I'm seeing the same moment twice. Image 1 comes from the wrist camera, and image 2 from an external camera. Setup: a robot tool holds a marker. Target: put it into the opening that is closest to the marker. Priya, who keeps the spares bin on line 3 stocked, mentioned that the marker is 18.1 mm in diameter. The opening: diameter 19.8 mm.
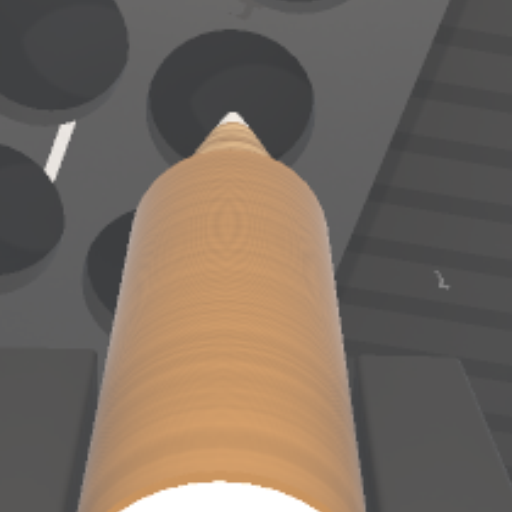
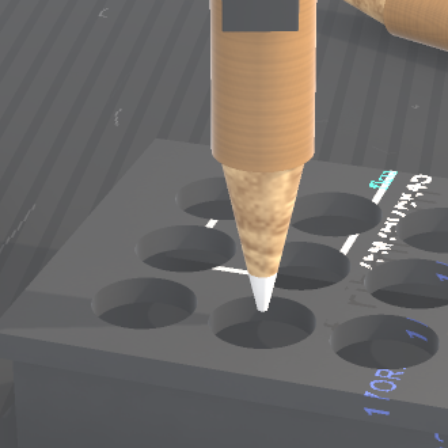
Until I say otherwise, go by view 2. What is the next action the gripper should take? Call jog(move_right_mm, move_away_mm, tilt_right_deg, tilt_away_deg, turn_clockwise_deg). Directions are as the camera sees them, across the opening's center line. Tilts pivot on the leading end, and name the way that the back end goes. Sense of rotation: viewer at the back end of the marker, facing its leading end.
jog(0.0, 0.3, 0, 0, 0)
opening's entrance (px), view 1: (230, 110)
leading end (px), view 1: (232, 119)
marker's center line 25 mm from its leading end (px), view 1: (230, 210)
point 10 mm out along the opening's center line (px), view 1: (229, 142)
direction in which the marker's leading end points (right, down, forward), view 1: [-0.01, -0.22, 0.98]
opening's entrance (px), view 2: (262, 321)
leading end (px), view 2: (262, 309)
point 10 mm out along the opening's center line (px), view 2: (262, 273)
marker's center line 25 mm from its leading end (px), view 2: (262, 185)
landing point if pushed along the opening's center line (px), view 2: (262, 322)
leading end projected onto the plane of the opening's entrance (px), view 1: (233, 110)
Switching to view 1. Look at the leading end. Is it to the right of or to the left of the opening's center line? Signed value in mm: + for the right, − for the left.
+0.3
